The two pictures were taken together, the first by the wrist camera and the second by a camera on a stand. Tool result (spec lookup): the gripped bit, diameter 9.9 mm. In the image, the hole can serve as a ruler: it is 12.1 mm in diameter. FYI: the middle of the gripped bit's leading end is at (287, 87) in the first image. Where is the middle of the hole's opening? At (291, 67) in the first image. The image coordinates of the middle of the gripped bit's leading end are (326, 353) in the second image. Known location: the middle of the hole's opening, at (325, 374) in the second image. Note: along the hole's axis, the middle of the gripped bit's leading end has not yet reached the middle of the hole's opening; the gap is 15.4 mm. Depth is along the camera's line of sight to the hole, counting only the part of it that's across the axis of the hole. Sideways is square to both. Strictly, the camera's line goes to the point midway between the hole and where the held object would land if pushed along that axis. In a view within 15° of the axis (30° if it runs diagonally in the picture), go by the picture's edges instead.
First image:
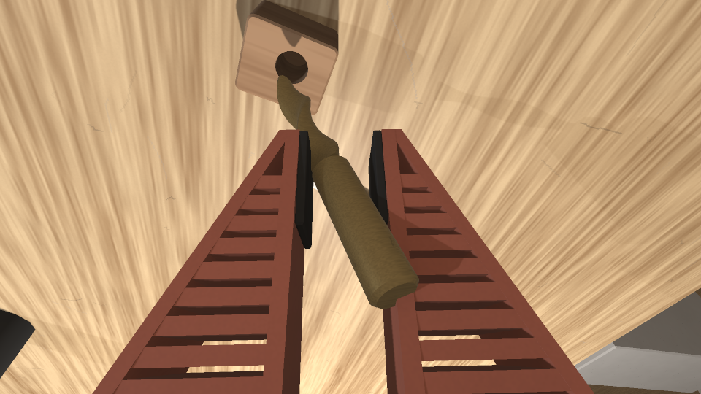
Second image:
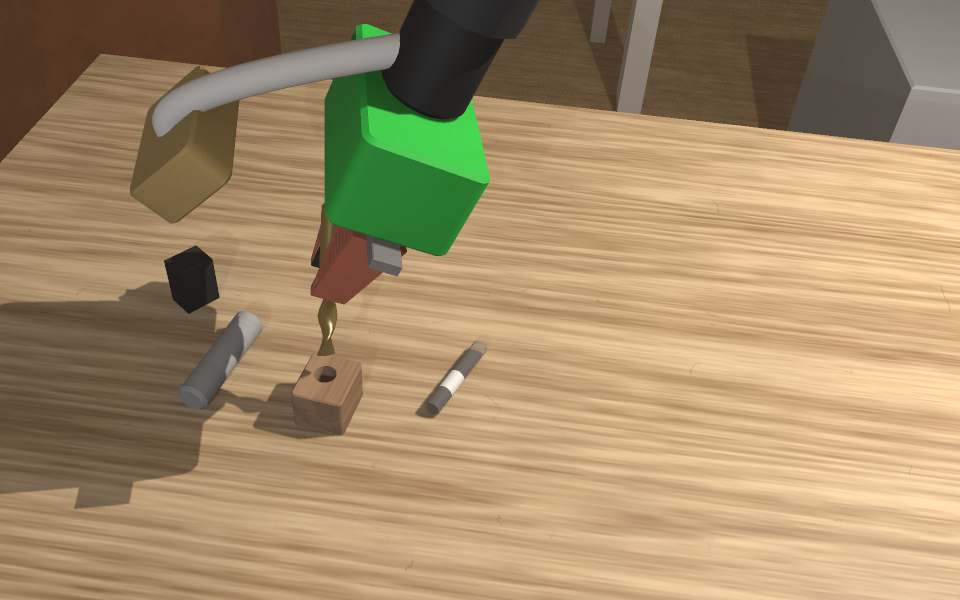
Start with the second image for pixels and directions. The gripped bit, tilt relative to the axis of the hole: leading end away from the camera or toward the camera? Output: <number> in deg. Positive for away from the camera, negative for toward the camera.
-19.7

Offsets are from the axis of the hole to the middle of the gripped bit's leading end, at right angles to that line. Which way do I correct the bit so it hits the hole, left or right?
left

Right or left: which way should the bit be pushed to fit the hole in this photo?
It should be pushed to the left.

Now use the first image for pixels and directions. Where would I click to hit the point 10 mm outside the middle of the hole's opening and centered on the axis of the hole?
(288, 78)

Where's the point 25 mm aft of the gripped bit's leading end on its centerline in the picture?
(308, 127)

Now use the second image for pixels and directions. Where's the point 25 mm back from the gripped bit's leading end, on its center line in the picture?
(327, 309)

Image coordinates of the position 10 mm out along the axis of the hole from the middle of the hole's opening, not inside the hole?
(324, 361)

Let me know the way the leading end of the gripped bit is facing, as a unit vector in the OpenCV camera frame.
[-0.10, 0.92, 0.37]

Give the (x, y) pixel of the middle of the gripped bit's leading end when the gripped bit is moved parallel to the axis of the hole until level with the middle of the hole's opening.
(327, 374)

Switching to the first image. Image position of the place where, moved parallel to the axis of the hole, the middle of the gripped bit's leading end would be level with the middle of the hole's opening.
(292, 71)

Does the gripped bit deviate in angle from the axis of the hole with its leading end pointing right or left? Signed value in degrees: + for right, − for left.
-20.4
